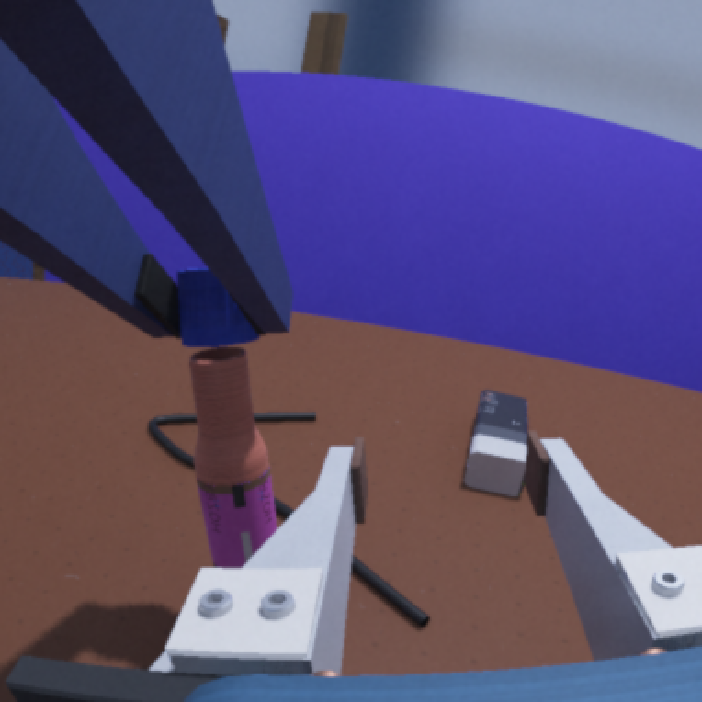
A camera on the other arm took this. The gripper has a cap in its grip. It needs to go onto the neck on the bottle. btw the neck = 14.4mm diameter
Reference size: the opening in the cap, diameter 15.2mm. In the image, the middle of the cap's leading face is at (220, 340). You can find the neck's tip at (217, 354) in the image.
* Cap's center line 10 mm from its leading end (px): (218, 301)
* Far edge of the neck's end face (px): (217, 347)
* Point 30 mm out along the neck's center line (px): (207, 230)
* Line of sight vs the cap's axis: 82 deg
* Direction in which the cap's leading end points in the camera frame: [0.00, 0.95, 0.32]
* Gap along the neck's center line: 1.8 mm
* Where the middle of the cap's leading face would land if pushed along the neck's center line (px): (221, 347)
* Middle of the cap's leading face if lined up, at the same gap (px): (217, 346)
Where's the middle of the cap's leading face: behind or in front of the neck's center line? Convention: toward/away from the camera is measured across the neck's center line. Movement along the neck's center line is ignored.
Behind
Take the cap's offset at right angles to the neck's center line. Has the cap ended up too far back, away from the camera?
Yes
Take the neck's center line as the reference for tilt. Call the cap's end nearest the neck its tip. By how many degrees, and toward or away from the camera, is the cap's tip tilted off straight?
4 degrees, toward the camera.
